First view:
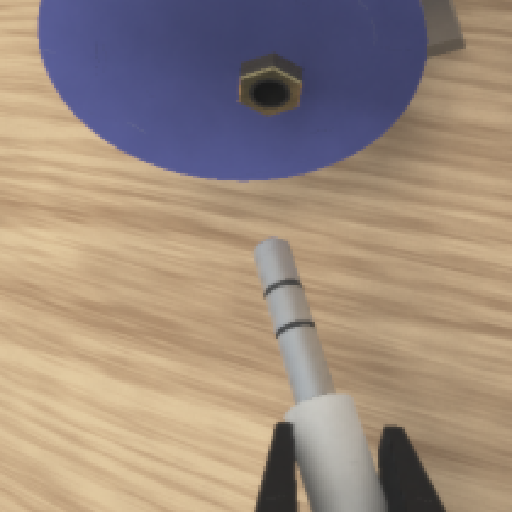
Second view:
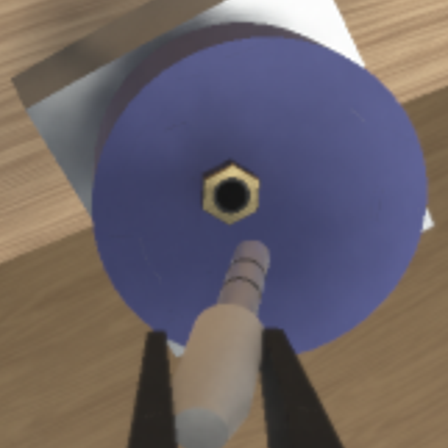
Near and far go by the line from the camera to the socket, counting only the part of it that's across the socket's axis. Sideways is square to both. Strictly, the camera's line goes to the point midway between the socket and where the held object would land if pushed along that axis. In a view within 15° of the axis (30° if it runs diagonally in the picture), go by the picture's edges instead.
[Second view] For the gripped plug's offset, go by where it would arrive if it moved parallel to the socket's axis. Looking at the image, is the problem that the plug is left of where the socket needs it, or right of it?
It's left of it.
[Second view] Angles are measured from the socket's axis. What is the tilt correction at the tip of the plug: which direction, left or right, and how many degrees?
Left, 15.0°
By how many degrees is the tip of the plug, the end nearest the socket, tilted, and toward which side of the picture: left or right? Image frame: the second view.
15.0° to the right
